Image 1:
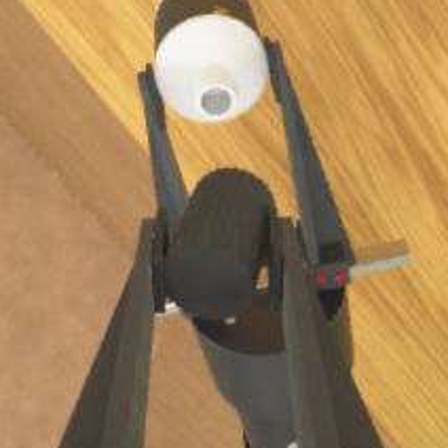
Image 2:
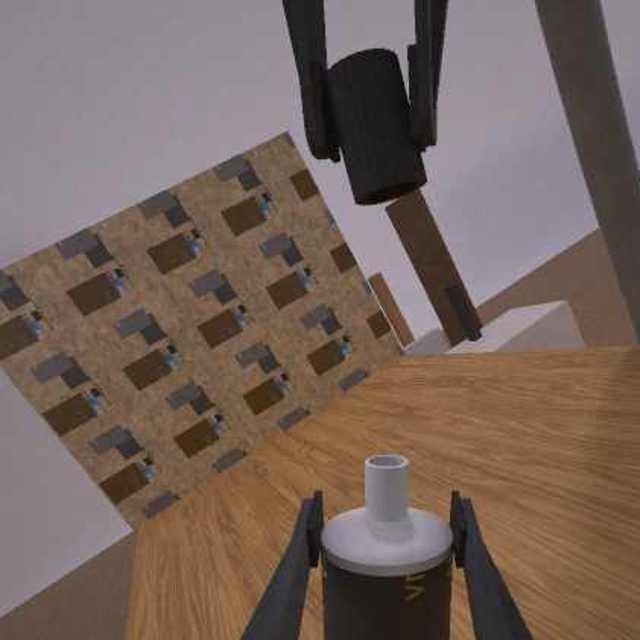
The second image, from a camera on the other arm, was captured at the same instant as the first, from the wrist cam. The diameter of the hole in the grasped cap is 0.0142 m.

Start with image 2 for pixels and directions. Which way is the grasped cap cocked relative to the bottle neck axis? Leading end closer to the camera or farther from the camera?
Closer
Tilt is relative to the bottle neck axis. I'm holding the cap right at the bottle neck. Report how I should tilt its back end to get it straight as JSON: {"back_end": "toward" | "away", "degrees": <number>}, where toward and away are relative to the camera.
{"back_end": "toward", "degrees": 4}
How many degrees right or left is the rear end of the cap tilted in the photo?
16° left.
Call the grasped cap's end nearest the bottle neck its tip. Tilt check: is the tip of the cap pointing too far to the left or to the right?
right
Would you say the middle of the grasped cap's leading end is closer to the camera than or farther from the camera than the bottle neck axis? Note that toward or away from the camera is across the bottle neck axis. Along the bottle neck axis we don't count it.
Farther
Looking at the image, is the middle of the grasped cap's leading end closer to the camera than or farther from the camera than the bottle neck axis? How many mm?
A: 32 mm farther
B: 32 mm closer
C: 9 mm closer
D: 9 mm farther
D
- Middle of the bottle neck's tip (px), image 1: [216, 101]
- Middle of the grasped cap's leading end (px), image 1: [233, 203]
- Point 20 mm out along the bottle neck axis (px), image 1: [220, 132]
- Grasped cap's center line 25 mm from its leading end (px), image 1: [210, 270]
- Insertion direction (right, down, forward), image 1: [-0.07, -0.54, 0.84]
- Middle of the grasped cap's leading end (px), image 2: [391, 192]
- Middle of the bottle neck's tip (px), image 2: [386, 460]
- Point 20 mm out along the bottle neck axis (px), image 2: [386, 391]
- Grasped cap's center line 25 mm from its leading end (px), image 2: [364, 88]
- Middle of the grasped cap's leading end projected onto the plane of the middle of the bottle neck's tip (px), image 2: [390, 451]
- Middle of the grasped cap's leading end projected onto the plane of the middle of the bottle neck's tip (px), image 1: [213, 74]
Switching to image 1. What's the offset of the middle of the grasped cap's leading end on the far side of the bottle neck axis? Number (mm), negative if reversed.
-10
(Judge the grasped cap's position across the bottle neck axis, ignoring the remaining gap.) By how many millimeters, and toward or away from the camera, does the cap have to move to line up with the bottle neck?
10 mm away from the camera.
